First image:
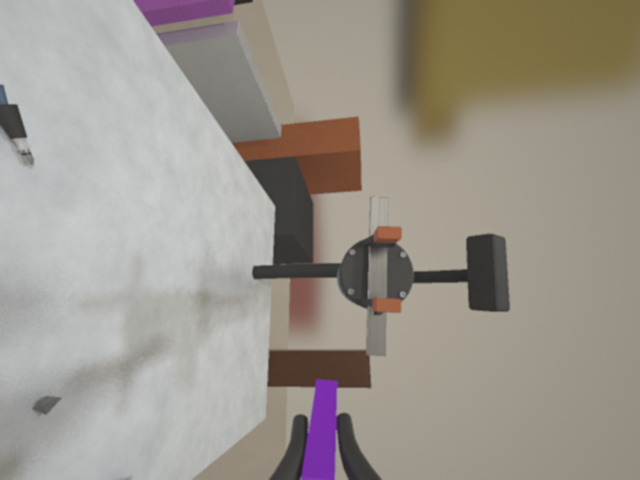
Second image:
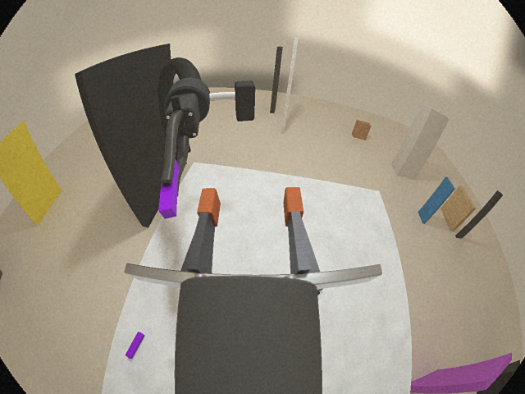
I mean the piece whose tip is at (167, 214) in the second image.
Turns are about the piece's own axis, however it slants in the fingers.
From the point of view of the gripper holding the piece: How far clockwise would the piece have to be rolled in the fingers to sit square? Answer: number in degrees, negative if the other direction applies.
-4
